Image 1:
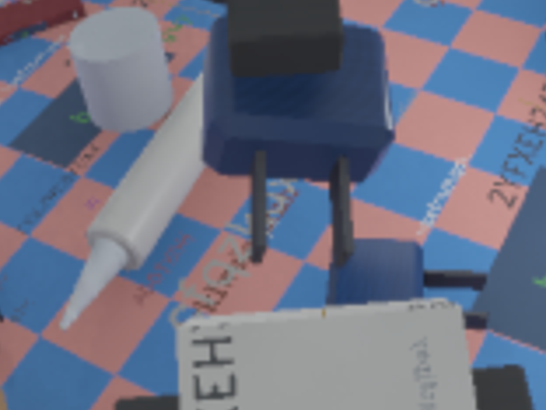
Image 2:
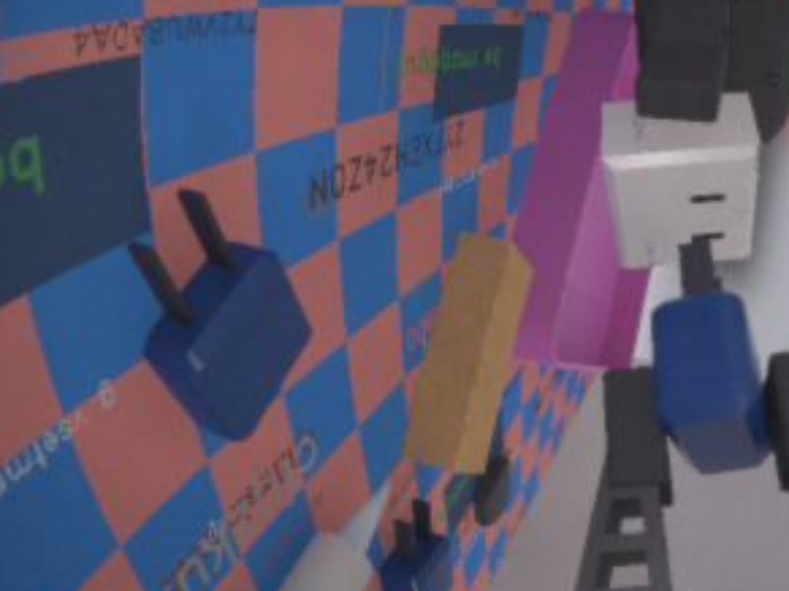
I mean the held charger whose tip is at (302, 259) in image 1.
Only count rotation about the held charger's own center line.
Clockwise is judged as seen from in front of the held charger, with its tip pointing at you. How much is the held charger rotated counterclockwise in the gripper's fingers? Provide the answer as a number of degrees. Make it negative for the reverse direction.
-11.0
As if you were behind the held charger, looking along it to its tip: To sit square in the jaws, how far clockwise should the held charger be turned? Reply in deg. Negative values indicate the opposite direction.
11.0
